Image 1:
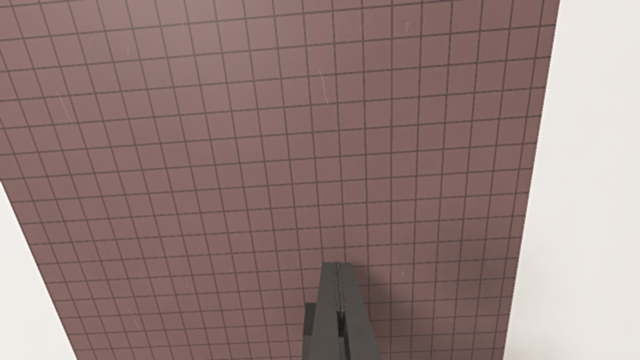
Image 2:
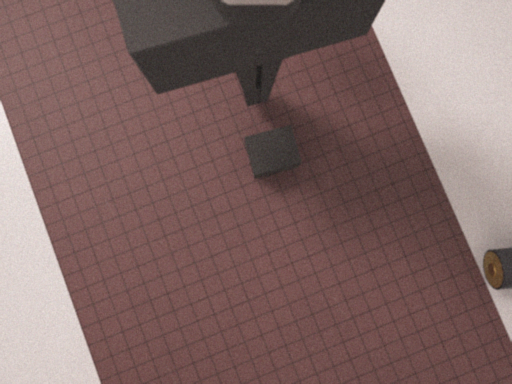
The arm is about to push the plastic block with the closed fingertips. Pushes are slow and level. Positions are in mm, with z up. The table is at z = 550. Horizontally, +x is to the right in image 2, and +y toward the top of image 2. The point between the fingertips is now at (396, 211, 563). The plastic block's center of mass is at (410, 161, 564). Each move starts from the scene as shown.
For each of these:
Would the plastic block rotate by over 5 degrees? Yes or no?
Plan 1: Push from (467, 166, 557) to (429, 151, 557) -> Yes
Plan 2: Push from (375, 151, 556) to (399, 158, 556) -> No
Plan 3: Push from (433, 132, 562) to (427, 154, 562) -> Yes
